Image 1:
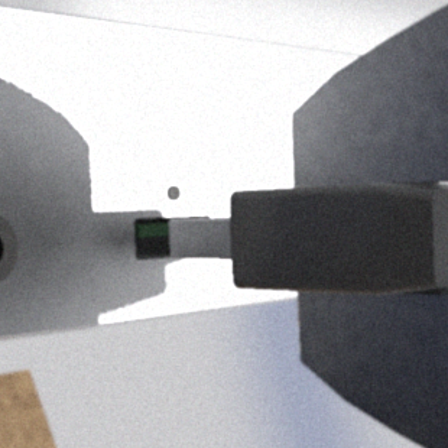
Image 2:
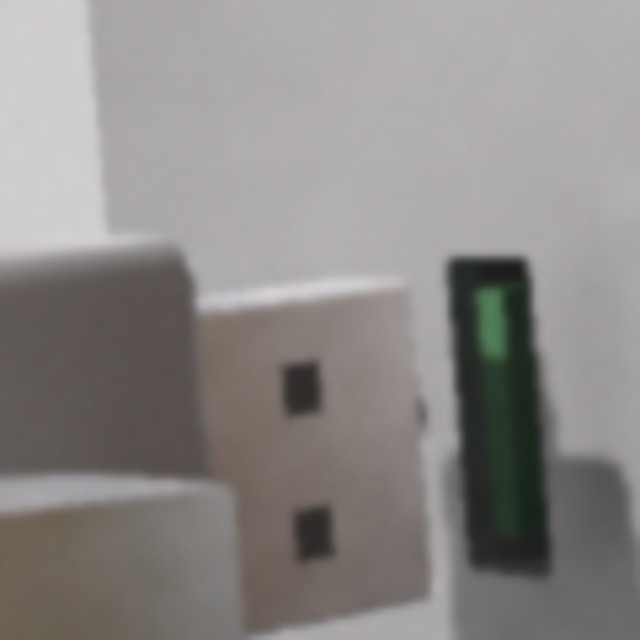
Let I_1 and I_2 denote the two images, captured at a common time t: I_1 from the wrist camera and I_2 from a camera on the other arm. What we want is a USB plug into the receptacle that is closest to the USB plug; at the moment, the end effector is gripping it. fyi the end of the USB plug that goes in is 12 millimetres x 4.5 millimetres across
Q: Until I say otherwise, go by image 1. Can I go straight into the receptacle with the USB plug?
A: Yes. It's lined up and straight, so push it straight in.
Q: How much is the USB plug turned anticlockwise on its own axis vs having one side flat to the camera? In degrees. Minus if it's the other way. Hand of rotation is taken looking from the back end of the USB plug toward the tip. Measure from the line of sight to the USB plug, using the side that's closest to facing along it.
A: 3
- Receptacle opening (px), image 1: (174, 236)
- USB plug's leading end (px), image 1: (207, 236)
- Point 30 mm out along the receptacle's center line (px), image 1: (374, 235)
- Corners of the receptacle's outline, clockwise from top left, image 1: (133, 218), (210, 214), (212, 254), (135, 260)
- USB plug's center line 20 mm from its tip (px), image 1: (340, 236)
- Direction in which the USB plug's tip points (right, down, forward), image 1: [-0.76, 0.00, 0.65]
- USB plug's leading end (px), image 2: (387, 437)
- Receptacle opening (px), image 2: (498, 416)
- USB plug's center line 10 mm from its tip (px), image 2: (175, 475)
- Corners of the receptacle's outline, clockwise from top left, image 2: (444, 256), (530, 256), (553, 580), (467, 571)
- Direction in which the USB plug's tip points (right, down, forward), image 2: [0.74, -0.12, 0.66]
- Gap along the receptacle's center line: 5.7 mm
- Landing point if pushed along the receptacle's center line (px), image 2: (498, 418)
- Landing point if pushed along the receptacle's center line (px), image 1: (174, 236)
